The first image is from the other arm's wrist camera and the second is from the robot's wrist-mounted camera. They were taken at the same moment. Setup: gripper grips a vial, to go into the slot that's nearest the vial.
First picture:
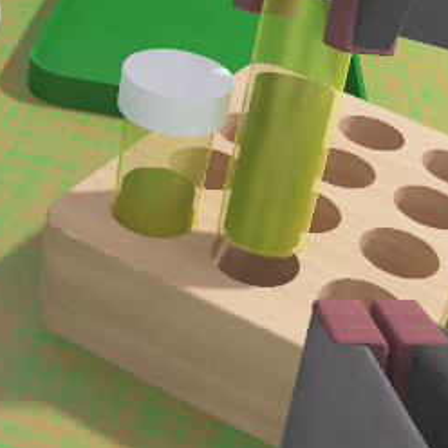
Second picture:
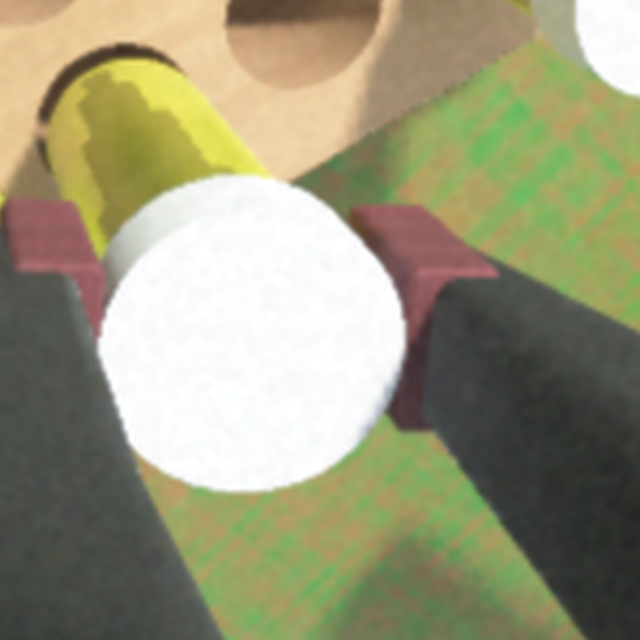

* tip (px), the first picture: [259, 239]
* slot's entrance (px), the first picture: [255, 258]
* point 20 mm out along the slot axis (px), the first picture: [271, 193]
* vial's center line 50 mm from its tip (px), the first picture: [303, 48]
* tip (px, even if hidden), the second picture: [129, 139]
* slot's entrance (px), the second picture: [115, 121]
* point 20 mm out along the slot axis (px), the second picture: [163, 179]
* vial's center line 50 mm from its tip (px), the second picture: [199, 262]
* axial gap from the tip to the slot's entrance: 6.0 mm
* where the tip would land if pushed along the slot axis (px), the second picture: [116, 122]
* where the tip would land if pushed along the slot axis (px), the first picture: [255, 258]
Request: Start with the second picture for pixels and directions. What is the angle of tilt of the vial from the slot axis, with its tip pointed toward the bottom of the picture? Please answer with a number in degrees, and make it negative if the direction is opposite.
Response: 7.8
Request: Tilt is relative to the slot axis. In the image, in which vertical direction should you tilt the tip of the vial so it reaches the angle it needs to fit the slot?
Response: Up
